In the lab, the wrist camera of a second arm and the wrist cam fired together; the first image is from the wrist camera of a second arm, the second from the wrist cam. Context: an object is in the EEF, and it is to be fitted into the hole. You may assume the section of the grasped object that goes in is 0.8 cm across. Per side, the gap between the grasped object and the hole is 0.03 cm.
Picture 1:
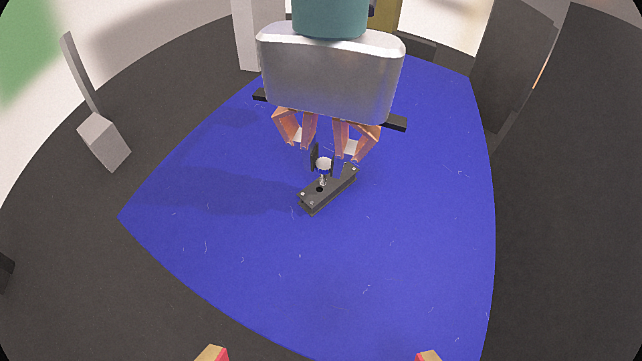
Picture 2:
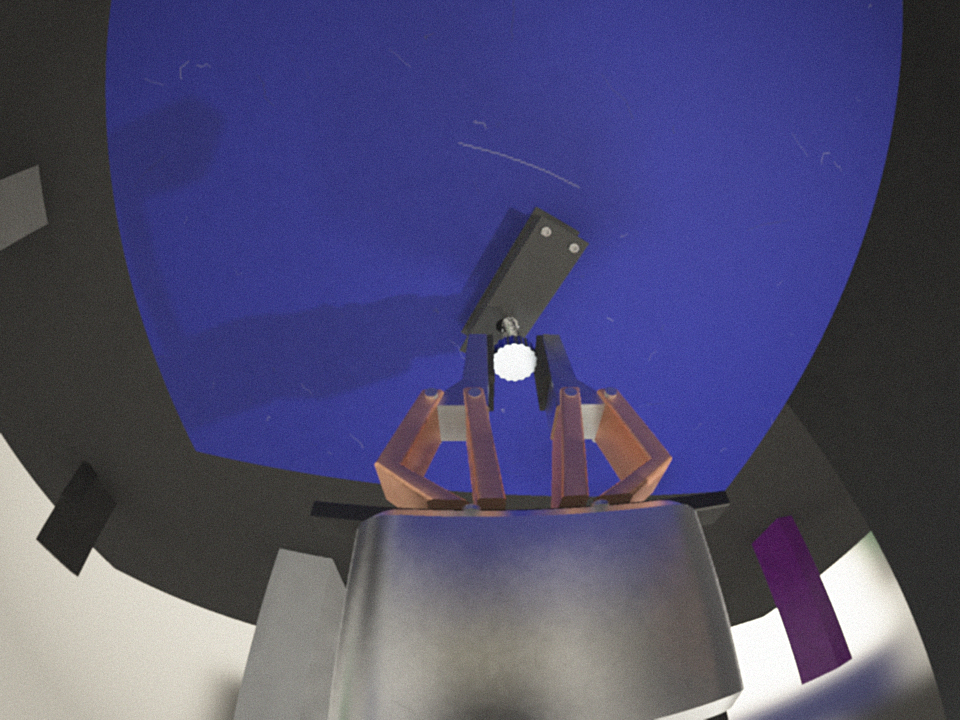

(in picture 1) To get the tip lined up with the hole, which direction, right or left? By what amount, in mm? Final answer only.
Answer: Left, 4 mm
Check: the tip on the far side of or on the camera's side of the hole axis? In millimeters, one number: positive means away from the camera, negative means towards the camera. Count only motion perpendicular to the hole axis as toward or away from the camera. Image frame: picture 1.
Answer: 4
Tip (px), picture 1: (322, 183)
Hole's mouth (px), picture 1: (319, 189)
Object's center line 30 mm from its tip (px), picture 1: (324, 166)
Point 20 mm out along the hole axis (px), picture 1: (319, 179)
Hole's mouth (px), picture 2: (504, 325)
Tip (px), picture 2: (509, 323)
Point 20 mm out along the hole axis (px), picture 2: (506, 346)
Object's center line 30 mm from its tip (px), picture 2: (513, 356)
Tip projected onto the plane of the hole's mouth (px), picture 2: (509, 317)
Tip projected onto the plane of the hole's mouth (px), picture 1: (322, 186)
